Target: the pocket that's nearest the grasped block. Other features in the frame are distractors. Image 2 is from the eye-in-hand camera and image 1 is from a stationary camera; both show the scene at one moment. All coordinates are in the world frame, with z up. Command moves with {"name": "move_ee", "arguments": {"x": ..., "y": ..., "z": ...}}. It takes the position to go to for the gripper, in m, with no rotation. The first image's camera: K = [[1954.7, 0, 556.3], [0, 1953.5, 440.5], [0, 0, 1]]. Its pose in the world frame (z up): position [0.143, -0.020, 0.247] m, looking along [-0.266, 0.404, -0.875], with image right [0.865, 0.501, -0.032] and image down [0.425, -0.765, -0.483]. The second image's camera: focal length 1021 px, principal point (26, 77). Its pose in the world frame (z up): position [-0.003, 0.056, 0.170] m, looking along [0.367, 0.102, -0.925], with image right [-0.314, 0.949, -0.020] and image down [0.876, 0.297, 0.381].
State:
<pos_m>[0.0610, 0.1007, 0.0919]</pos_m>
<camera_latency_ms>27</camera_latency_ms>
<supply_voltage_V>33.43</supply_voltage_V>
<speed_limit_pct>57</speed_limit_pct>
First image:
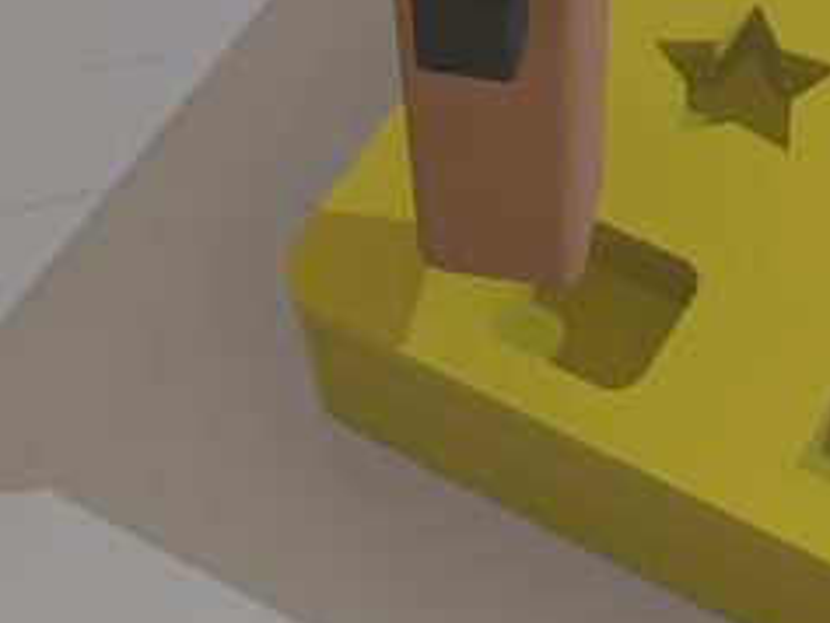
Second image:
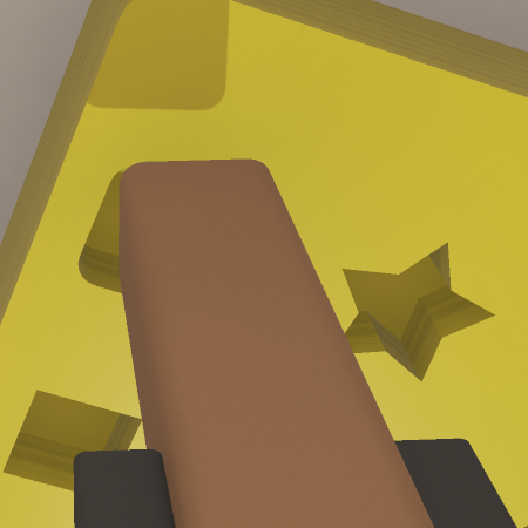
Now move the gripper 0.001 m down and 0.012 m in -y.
{"name": "move_ee", "arguments": {"x": 0.0610, "y": 0.0887, "z": 0.0909}}
